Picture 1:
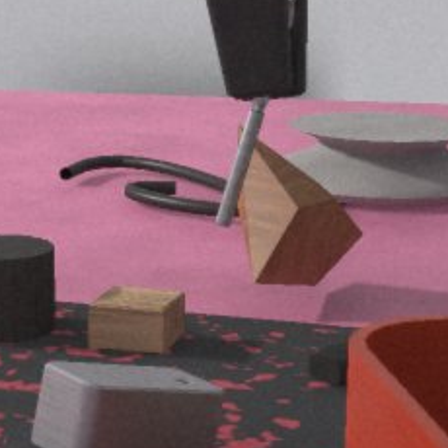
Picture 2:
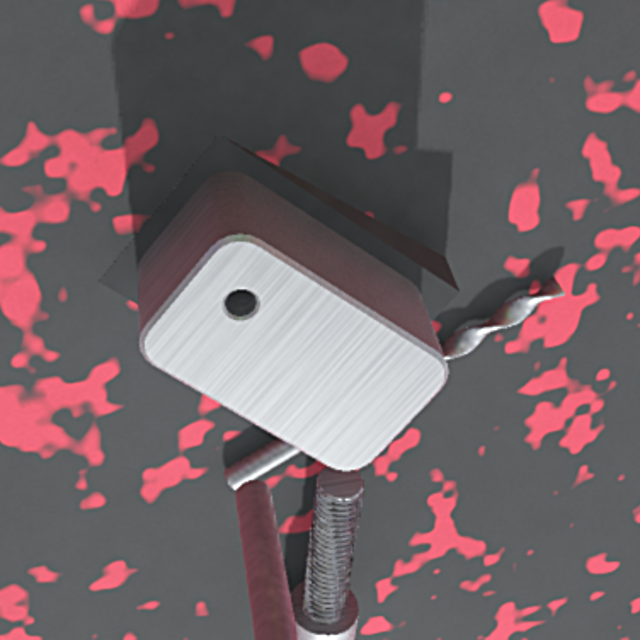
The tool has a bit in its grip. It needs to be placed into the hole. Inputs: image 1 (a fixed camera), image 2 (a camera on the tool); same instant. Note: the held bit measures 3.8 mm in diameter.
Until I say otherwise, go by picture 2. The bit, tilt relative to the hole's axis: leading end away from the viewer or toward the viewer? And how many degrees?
away, 6 deg
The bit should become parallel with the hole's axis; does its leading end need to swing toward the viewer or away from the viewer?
toward
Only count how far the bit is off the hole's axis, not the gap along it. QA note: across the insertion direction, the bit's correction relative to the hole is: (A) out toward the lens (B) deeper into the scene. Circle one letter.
B
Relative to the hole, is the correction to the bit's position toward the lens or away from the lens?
Away from the lens
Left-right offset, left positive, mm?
2 mm
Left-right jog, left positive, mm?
-2 mm
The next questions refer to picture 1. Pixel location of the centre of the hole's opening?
[183, 381]
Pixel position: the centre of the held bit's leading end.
[222, 225]
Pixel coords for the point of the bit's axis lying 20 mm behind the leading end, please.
[247, 144]
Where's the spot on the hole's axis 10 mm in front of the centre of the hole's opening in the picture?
[191, 339]
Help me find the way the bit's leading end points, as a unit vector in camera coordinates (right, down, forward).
[-0.30, 0.95, 0.11]
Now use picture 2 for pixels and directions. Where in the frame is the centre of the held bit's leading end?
[252, 493]
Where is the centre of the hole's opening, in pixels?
[241, 304]
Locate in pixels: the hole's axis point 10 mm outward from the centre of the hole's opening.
[247, 348]
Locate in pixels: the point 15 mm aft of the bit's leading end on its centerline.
[268, 588]
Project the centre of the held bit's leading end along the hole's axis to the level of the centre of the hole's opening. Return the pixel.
[226, 296]
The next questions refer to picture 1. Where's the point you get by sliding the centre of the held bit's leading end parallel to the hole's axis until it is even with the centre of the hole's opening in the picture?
[191, 381]
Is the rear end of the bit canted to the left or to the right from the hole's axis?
right
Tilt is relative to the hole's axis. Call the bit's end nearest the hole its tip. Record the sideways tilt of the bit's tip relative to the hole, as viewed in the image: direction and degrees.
Left, 6°
